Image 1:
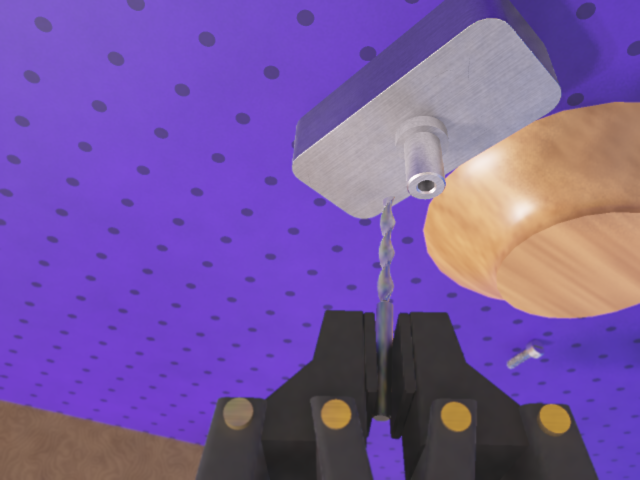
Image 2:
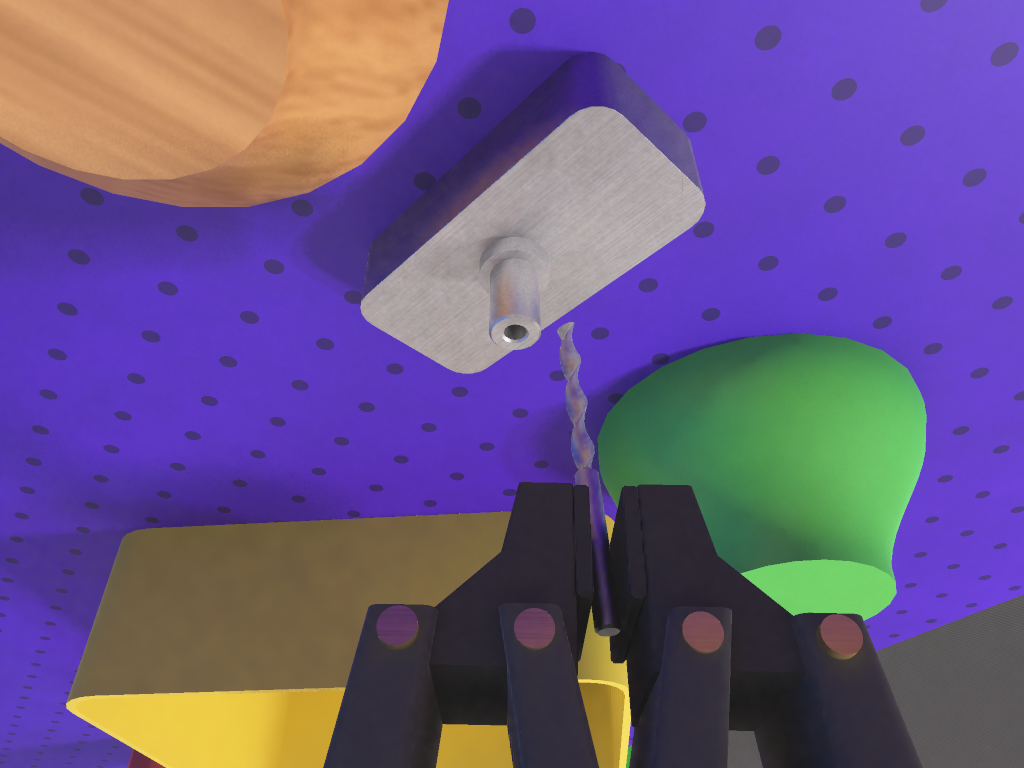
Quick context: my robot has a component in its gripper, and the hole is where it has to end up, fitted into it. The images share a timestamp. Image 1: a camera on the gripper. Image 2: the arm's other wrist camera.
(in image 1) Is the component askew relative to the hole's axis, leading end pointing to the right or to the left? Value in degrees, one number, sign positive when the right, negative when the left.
+3.2
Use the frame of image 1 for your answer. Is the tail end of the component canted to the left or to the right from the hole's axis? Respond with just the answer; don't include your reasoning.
Left
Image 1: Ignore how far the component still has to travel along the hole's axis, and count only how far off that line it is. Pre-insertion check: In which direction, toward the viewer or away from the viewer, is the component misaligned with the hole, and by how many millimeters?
Away from the viewer, 2 mm
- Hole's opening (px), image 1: (426, 187)
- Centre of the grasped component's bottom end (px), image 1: (388, 199)
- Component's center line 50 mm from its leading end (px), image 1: (381, 400)
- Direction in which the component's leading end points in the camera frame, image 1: [0.10, -0.78, 0.62]
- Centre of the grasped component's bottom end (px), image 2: (565, 327)
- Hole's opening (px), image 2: (515, 334)
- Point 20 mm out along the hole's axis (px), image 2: (516, 427)
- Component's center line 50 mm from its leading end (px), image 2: (605, 606)
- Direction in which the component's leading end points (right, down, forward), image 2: [-0.06, -0.77, 0.63]
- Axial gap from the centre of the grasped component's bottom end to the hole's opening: 1 mm
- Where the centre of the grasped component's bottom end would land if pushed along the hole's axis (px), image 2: (565, 321)
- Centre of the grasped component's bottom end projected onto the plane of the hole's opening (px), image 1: (388, 195)
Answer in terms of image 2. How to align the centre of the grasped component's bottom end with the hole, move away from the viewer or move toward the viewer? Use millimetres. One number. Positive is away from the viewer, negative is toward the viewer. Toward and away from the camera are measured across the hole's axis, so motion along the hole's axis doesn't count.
+3
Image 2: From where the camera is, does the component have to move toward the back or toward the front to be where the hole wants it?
back
